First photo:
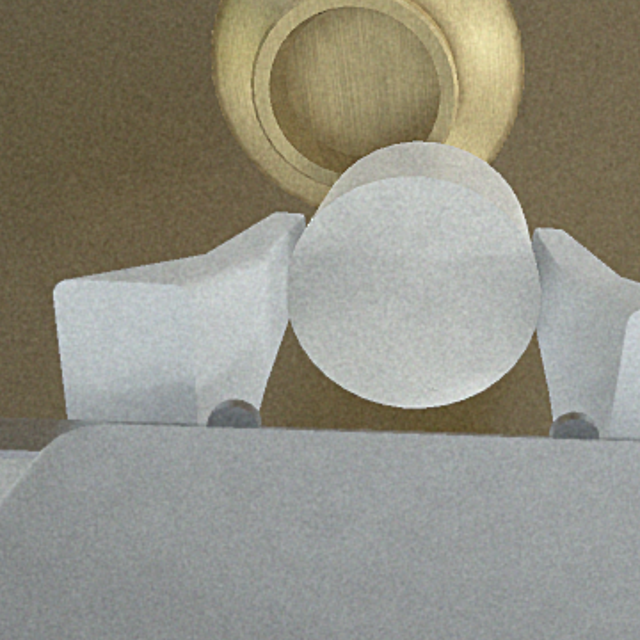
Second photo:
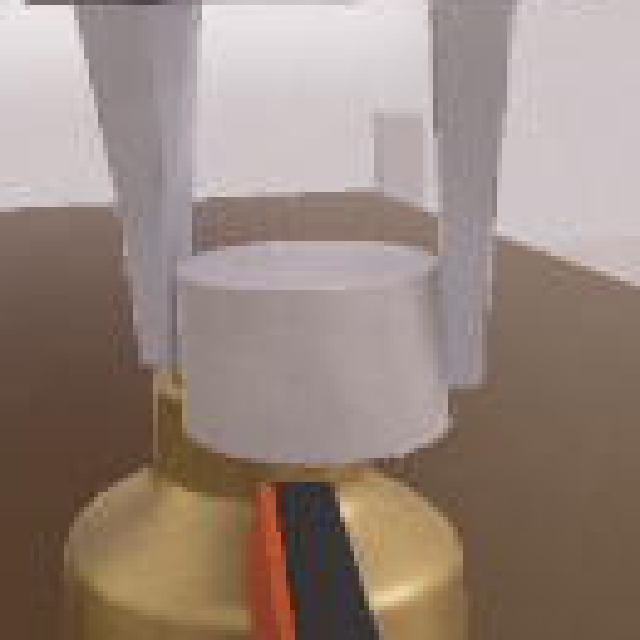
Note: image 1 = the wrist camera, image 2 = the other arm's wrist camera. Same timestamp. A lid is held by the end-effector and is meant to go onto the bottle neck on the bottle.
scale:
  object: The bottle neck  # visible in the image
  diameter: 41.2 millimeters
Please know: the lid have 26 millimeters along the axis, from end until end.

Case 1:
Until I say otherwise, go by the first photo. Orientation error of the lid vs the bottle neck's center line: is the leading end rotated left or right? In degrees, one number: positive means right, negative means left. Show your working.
Leading end at (422,243)
20 mm back along its center line: (416,283)
If it were straight, that would be at (420,284)
The difference has a component of 4.3 px left
At about 5.42 px/mm, that's 4.3 / 5.42 = 0.8 mm
Its tail end leans asin(0.8 / 20) = 2° that way, so its leading end points right
Final answer: 2

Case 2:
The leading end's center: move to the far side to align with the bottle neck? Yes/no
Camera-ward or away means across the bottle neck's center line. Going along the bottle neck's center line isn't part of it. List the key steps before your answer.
The first photo: leading end at (422,243), bottle neck at (355,94)
The second photo: leading end at (314,420), bottle neck at (258,374)
Let g be the gap along the axis, d the offset away from the first photo's camera, and s the offset to the right in the first photo
s ≈ 20.4 mm
In the first photo it looks 17.9 mm out along the axis: 0.2 g + 0.91 d - 0.36 s = 17.9
In the second photo it looks -7.3 mm out along the axis: 0.96 g - 0.25 d - 0.1 s = -7.3
Solving: g = 1.7 mm, d = 27.4 mm
Final answer: no
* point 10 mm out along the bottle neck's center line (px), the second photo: (257,322)
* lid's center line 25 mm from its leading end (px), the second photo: (306,270)
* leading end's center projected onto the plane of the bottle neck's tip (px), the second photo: (315,430)
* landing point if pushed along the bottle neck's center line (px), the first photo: (422,240)
